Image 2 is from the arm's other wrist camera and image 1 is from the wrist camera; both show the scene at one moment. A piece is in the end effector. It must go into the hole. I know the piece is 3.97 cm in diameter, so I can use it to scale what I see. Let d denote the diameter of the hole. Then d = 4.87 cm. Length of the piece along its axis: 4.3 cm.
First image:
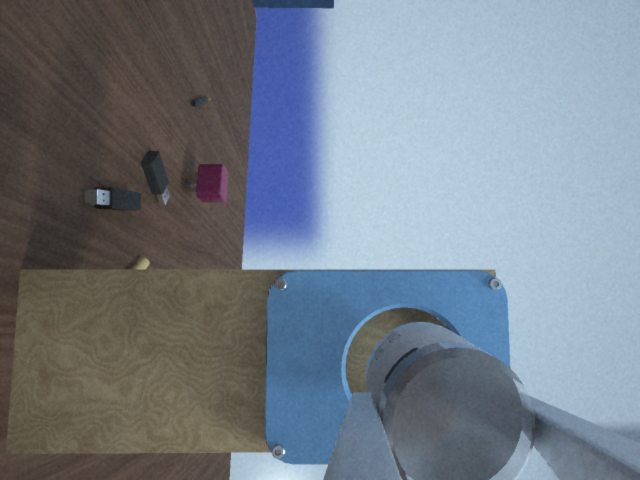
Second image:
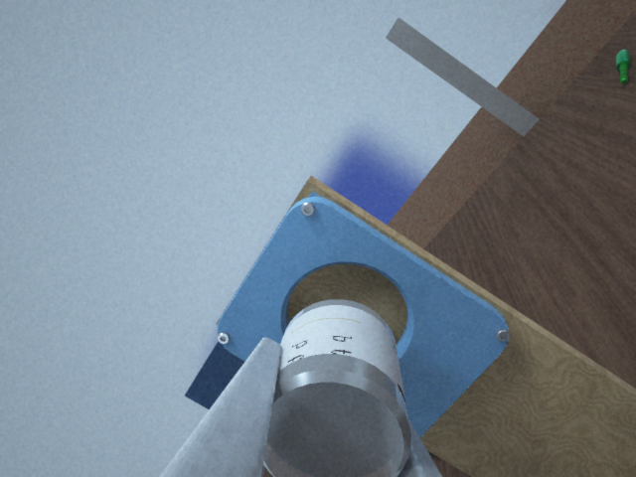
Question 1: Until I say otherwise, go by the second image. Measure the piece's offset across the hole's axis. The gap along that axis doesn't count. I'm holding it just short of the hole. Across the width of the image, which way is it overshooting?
To the left.
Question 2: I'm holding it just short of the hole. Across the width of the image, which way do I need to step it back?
To the right.
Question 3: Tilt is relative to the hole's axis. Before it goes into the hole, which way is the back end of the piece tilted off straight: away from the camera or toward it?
The back end is tilted 2° toward the camera.
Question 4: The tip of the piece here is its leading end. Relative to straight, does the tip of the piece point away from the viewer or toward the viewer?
away
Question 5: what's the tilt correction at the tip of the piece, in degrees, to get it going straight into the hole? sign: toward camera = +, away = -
+2°
